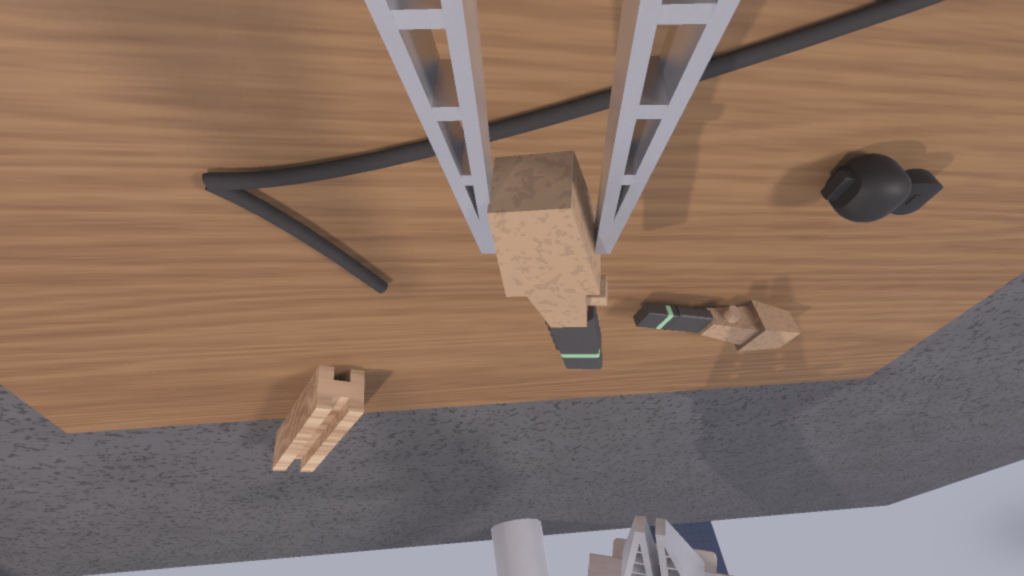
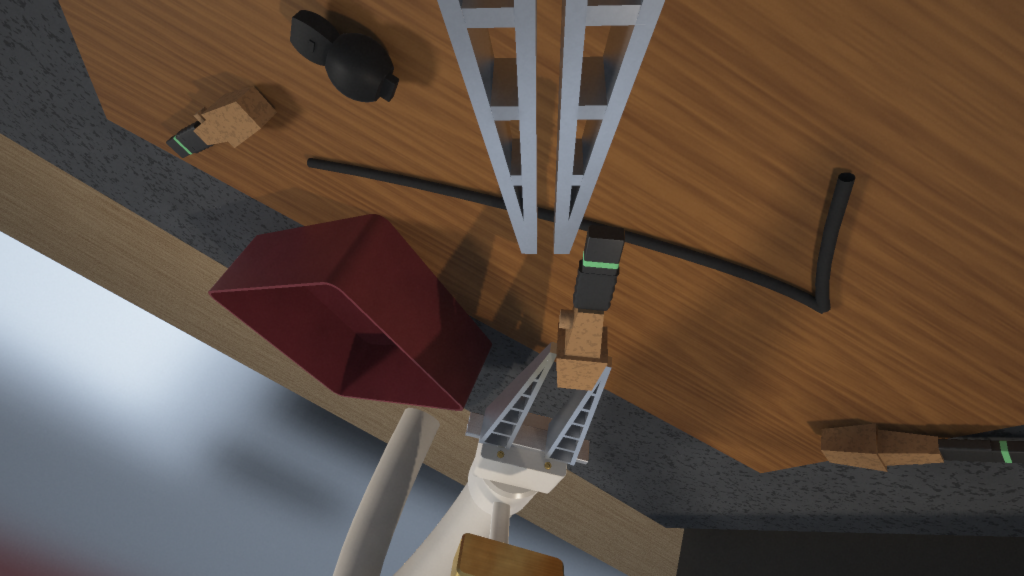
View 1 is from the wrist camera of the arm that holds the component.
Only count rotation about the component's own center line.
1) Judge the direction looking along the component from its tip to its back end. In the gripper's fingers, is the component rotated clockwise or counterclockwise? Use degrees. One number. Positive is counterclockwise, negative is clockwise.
+3.4
